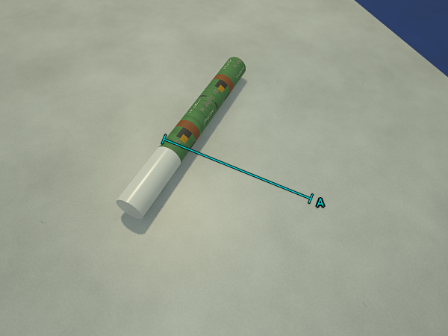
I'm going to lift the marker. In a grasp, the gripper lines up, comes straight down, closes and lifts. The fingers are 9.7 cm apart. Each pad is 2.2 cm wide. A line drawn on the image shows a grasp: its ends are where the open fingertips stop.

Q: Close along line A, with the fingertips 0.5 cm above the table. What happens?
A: It's held firmly, and lifts cleanly.
